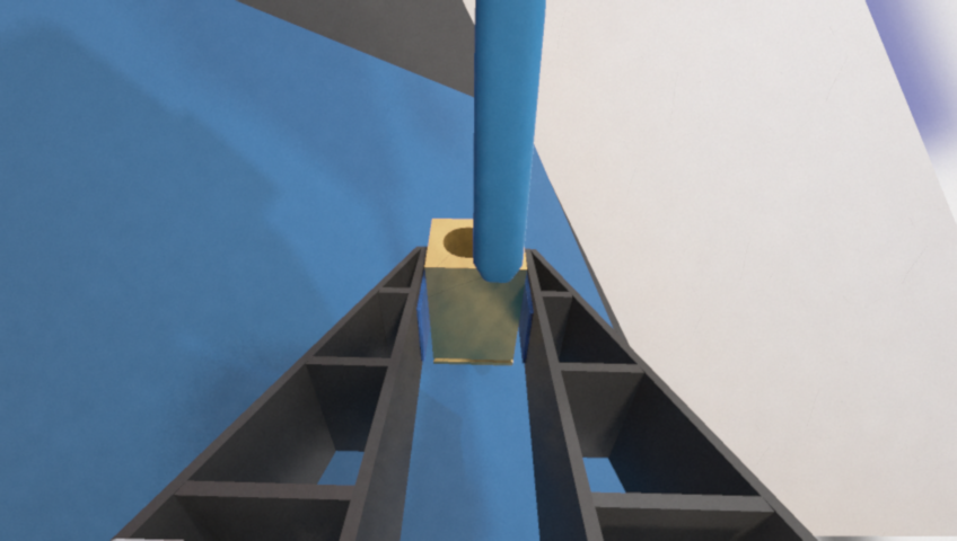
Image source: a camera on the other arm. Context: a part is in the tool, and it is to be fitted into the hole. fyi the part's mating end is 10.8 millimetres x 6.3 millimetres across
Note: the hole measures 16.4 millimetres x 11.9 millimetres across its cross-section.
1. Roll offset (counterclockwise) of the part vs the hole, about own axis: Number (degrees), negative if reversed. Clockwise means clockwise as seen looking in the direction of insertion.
-3
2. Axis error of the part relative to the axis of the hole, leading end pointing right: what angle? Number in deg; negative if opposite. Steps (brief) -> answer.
Leading end at [497, 277]
30 mm back along its center line: [503, 138]
If it were straight, that would be at [507, 149]
The difference has a component of 3.5 px left
At about 5.76 px/mm, that's 3.5 / 5.76 = 0.6 mm
Its rear end leans asin(0.6 / 30) = 1° that way, so its leading end points right
=> +1
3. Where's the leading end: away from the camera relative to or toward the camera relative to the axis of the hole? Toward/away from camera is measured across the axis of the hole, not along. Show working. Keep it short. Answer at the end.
Leading end at [497, 277], hole at [476, 242]
Gap along the axis ≈ 0.5 mm
Pushed straight in, it lands at [496, 279]
Its miss has a component of 35.9 px toward the camera
Scale that way ≈ 2.83 px/mm
Offset = 35.9 / 2.83 = 12.7 mm
=> toward
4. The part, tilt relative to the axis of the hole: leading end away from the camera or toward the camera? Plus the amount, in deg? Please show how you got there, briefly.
If it were straight, the part would be seen about 46° from end-on
It's seen about 56° from end-on
Its rear end leans 56 - 46 = 10° away from the camera, so its leading end points toward the camera
=> toward, 10 degrees
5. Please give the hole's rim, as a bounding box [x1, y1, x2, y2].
[443, 227, 509, 258]
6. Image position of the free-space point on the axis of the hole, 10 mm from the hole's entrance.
[477, 207]
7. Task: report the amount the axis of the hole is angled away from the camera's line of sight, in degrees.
51 degrees
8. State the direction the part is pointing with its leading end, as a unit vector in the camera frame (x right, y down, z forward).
[0.00, 0.82, 0.57]
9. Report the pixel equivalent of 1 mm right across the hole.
4.1
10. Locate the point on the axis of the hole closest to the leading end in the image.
[476, 240]
